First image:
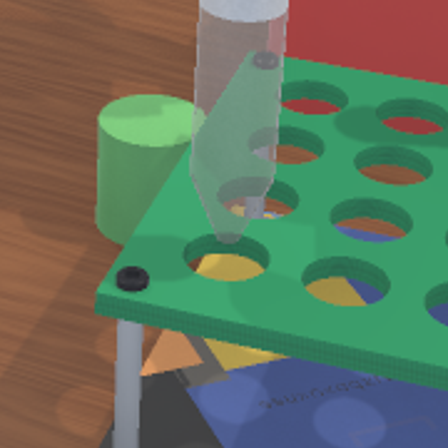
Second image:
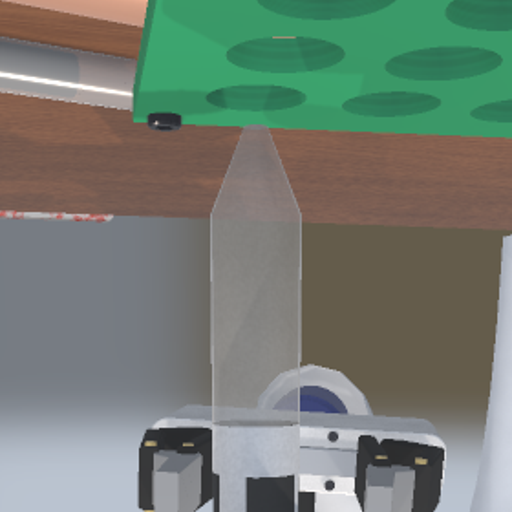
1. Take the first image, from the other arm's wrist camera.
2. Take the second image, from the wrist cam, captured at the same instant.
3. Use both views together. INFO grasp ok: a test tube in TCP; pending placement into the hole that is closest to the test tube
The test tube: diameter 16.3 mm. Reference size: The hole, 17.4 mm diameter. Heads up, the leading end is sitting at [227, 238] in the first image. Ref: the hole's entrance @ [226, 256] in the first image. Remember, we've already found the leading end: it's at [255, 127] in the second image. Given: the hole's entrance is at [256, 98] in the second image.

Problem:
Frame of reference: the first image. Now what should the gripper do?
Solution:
It's lined up and straight, so slide it straight in.
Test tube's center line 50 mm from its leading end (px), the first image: [243, 8]
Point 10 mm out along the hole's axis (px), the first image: [229, 213]
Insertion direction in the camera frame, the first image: [-0.05, 0.89, 0.45]
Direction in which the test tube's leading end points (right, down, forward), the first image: [-0.05, 0.89, 0.45]
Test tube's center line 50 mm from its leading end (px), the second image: [255, 417]
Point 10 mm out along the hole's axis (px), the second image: [256, 161]
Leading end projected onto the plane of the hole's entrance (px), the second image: [255, 99]
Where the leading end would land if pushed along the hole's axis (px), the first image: [226, 257]
